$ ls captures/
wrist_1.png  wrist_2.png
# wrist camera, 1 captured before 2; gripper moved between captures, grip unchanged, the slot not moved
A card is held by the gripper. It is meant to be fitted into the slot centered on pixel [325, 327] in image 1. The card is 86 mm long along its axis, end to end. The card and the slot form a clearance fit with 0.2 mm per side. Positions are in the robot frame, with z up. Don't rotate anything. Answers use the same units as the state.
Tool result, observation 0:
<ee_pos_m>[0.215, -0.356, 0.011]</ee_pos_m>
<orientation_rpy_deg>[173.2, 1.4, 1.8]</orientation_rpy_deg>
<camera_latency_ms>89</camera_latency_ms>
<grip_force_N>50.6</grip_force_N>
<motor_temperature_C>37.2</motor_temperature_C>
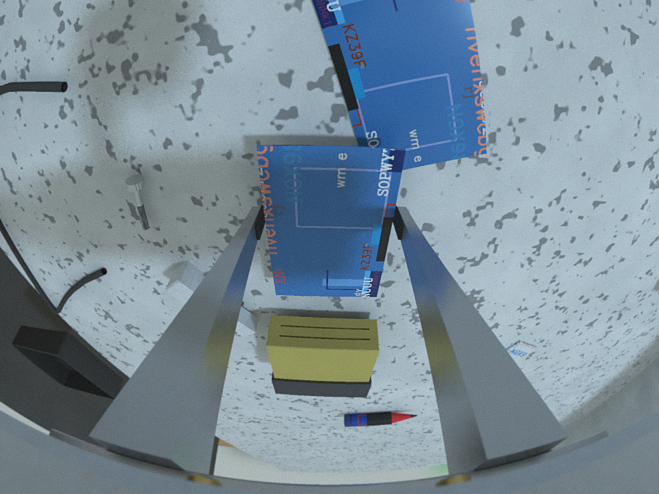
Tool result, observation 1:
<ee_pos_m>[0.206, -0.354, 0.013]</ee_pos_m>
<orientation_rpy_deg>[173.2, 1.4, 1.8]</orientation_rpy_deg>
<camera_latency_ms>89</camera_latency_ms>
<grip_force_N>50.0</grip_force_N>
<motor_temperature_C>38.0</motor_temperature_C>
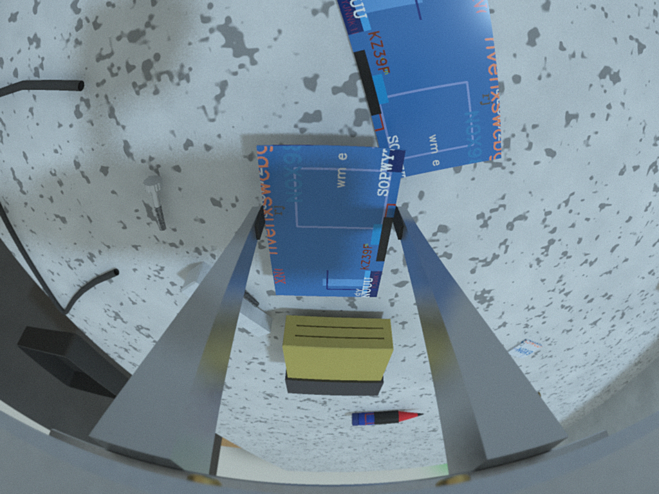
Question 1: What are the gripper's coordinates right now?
[0.206, -0.354, 0.013]

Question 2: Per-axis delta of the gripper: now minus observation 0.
[-0.009, 0.002, 0.002]
